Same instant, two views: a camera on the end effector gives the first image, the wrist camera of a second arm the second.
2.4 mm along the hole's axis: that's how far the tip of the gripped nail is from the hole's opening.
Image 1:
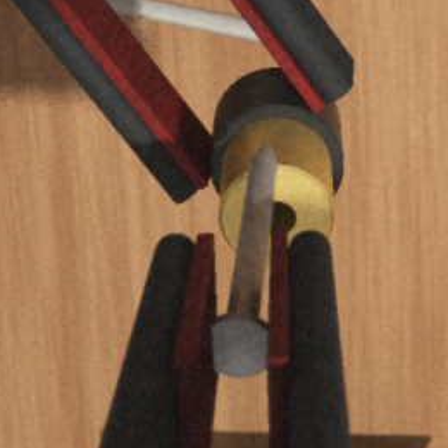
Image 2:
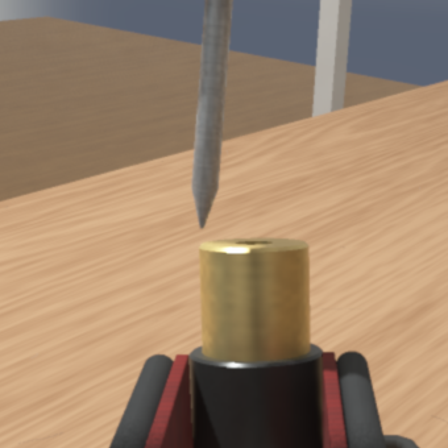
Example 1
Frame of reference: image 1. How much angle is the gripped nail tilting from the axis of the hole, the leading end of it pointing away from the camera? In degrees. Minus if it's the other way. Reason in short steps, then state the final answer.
Leading end at (266, 143)
30 mm back along its center line: (241, 323)
If it were straight, that would be at (263, 297)
The difference has a component of 27.7 px farther from the camera
At about 10.21 px/mm, that's 27.7 / 10.21 = 2.7 mm
Its back end leans asin(2.7 / 30) = 5° that way, so its leading end points closer to the camera
Answer: -5

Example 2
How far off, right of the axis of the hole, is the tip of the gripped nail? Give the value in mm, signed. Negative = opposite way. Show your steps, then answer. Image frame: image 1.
Leading end at (266, 143), hole at (276, 218)
Gap along the axis ≈ 2.4 mm
Pushed straight in, it lands at (266, 133)
Its miss has a component of 10.7 px left
Scale that way ≈ 9.56 px/mm
Offset = 10.7 / 9.56 = 1.1 mm
Answer: -1.1

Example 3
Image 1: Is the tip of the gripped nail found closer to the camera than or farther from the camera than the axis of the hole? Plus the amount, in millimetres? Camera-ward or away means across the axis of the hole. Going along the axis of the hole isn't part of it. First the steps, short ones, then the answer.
Image 1: leading end at (266, 143), hole at (276, 218)
Image 2: leading end at (201, 228), hole at (254, 242)
Let g be the gap along the axis, d the offset away from image 1's camera, and s the offset to the right in image 1
s ≈ -1.1 mm
In image 1 it looks -7.6 mm out along the axis: 0.47 g + 0.88 d + 0.01 s = -7.6
In image 2 it looks 1.6 mm out along the axis: 1.0 g + 0.08 d + 0.06 s = 1.6
Solving: g = 2.5 mm, d = -9.9 mm
Answer: Closer, 9.9 mm

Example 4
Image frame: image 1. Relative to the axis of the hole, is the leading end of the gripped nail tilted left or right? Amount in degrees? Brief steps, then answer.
Leading end at (266, 143)
30 mm back along its center line: (241, 323)
If it were straight, that would be at (263, 297)
The difference has a component of 22.0 px left
At about 12.01 px/mm, that's 22.0 / 12.01 = 1.8 mm
Its back end leans asin(1.8 / 30) = 3° that way, so its leading end points right
Answer: Right, 3°
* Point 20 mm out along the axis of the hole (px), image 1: (276, 319)
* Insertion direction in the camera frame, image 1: [-0.03, -0.47, 0.88]
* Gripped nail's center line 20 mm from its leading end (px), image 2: (216, 32)
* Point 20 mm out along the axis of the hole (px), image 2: (249, 60)
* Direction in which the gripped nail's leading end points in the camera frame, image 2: [-0.09, 0.99, 0.14]
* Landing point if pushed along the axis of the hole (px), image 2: (202, 251)

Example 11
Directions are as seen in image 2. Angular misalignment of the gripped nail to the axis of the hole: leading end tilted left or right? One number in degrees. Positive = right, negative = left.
-6

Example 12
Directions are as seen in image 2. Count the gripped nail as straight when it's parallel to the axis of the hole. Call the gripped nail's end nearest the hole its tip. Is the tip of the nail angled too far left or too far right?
Too far left
